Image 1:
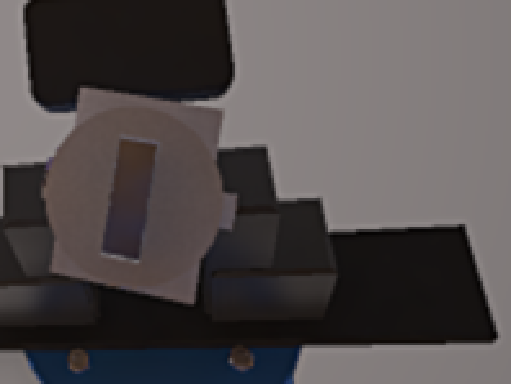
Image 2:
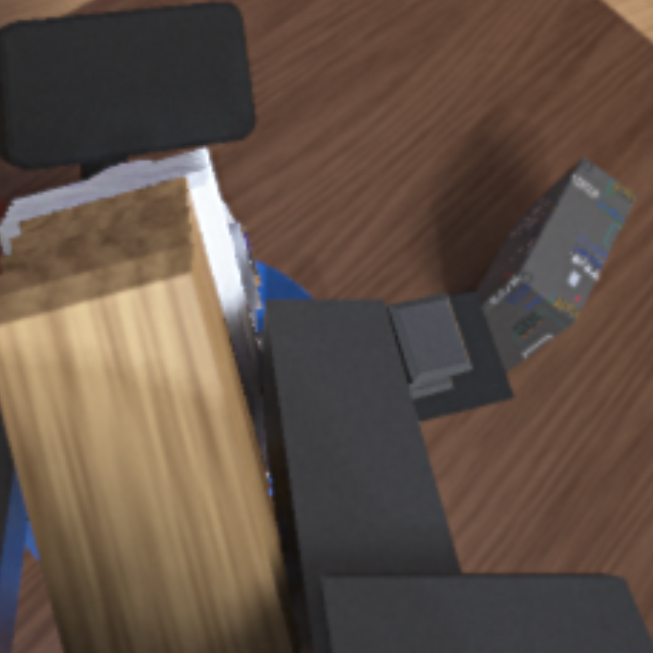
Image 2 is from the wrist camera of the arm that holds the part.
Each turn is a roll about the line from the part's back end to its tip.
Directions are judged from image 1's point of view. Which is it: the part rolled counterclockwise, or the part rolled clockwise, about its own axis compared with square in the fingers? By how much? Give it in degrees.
15 degrees clockwise
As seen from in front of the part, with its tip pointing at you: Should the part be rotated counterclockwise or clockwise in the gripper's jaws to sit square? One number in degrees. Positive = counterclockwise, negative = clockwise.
15
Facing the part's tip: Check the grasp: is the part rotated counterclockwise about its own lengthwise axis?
no
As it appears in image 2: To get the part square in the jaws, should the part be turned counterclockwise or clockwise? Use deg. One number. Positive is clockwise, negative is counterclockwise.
15
